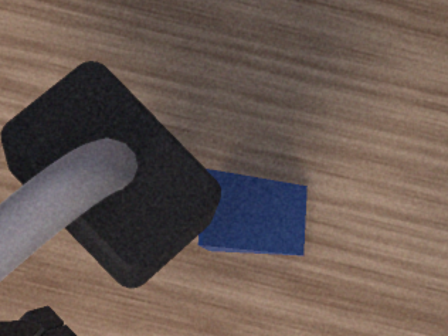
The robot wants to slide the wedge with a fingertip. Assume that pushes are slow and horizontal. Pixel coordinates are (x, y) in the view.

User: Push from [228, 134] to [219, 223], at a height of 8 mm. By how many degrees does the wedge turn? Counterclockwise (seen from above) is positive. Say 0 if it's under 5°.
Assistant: 53
